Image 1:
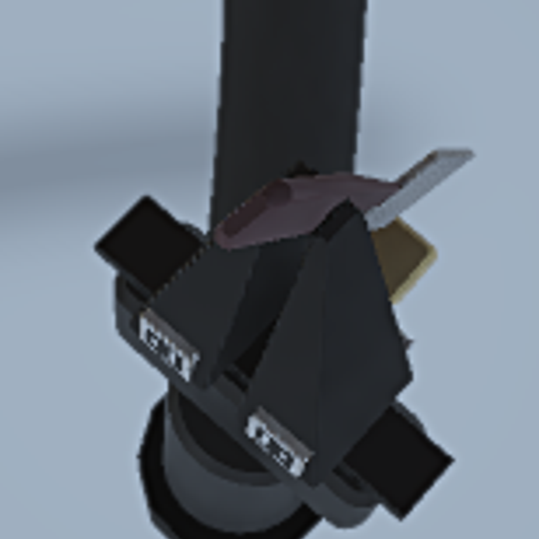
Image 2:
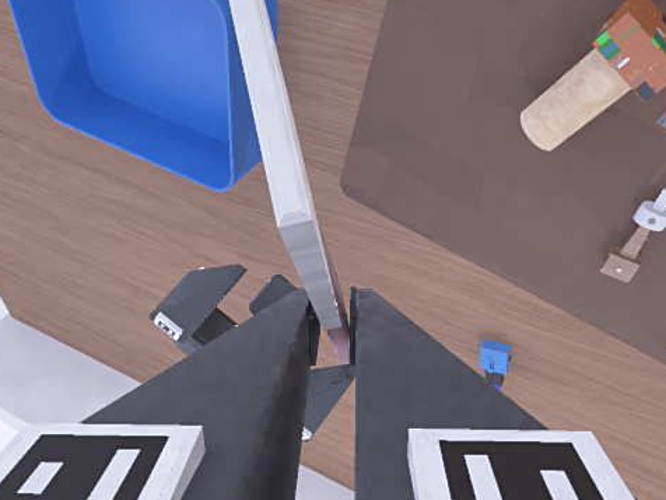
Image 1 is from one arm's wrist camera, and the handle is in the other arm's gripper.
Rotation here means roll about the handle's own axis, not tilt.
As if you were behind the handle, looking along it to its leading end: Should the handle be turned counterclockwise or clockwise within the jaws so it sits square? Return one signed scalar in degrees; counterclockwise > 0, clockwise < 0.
-14
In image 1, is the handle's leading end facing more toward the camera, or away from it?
toward
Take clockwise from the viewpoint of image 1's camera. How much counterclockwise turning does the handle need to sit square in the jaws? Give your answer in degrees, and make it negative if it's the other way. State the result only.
14
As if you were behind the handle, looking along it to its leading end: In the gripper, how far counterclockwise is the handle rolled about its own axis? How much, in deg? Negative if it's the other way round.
14
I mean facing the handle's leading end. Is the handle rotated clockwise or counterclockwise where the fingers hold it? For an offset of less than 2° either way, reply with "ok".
clockwise
